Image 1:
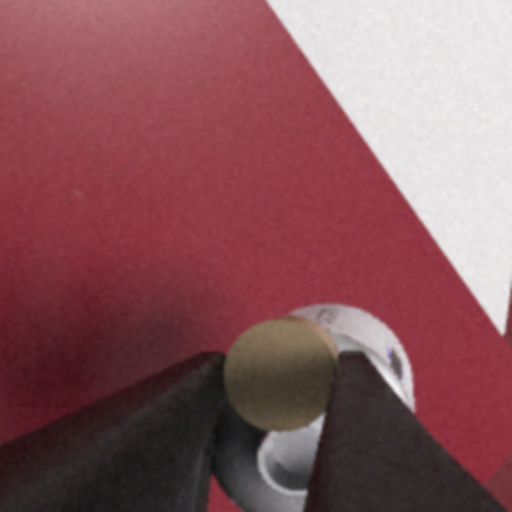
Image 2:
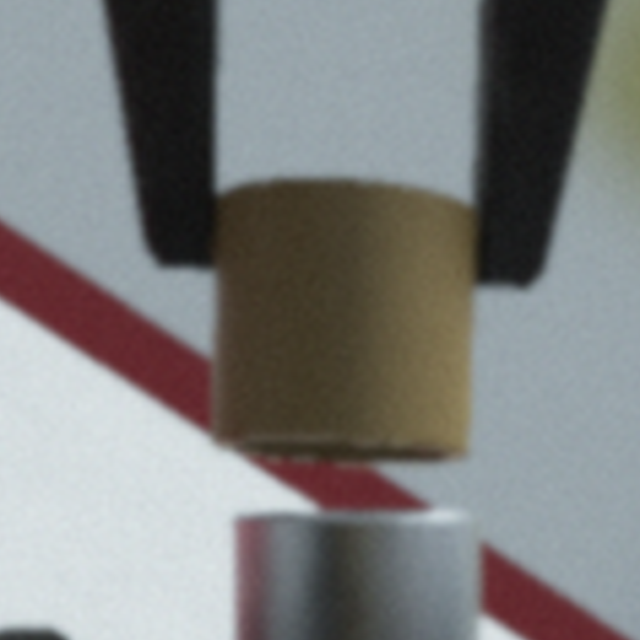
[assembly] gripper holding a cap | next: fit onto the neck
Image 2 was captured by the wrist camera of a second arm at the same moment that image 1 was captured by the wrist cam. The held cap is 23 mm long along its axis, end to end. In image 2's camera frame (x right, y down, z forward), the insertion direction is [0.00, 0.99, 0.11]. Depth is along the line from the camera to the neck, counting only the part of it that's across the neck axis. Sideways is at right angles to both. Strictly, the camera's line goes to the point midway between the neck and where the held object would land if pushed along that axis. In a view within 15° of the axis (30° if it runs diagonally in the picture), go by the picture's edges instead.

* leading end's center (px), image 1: (291, 364)
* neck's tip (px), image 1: (296, 461)
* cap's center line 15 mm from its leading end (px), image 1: (284, 372)
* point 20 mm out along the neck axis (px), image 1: (283, 488)
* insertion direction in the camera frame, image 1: [0.02, -0.20, 0.98]
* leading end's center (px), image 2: (340, 452)
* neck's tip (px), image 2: (356, 513)
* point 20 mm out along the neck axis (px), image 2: (354, 259)
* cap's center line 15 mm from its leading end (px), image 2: (345, 291)
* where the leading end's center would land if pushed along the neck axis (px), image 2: (341, 508)
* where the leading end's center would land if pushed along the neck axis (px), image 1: (294, 360)

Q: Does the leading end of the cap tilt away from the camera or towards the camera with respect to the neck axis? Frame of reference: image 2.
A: towards

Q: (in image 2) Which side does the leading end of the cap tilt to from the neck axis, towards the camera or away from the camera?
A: towards

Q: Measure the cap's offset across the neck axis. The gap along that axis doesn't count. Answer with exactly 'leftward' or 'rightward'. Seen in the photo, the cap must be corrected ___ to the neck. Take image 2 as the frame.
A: rightward

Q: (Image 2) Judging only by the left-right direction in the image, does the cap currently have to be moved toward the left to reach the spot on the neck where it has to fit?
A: No

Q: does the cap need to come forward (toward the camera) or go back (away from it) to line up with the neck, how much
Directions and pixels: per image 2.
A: forward, 25.8 mm

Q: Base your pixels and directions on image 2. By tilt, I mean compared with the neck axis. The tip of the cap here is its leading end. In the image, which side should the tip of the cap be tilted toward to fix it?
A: Right

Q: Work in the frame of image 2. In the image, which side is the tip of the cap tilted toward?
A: Left

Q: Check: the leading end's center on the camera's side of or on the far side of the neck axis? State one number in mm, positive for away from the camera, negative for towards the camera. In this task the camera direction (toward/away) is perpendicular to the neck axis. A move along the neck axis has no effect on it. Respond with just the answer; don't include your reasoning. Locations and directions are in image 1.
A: -22.6

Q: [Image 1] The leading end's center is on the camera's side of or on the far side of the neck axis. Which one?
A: camera's side
